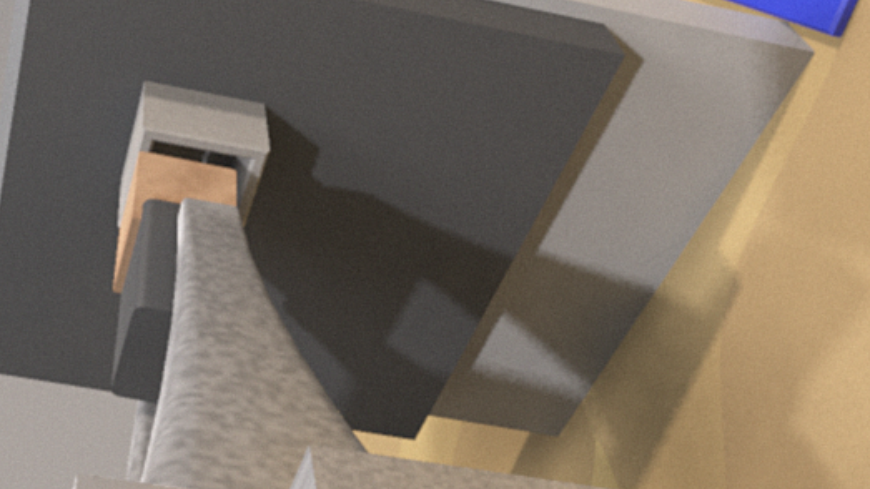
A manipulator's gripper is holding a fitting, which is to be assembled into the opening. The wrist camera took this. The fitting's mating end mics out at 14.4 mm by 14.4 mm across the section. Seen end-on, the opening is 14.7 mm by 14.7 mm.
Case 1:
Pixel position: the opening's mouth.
[191, 191]
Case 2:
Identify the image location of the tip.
[177, 195]
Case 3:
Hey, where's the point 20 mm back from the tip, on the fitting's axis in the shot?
[171, 288]
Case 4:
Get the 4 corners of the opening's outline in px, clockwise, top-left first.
[154, 142], [251, 160], [226, 236], [134, 220]
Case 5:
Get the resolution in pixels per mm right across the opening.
6.6
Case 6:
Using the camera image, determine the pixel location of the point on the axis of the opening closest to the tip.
[191, 198]
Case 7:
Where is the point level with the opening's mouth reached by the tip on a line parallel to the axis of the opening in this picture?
[177, 189]
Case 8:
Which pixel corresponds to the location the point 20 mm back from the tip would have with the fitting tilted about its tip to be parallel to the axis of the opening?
[176, 282]
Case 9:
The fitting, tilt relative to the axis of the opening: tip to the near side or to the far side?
near side
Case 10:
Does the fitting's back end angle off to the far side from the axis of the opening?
yes
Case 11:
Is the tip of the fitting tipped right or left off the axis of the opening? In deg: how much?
2 deg right
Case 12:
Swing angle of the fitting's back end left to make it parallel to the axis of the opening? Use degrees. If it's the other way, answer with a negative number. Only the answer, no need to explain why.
-2
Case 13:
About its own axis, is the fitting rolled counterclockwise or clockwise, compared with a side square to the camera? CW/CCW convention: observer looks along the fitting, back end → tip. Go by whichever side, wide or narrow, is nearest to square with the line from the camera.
clockwise
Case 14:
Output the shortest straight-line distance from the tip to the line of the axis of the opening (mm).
2.2
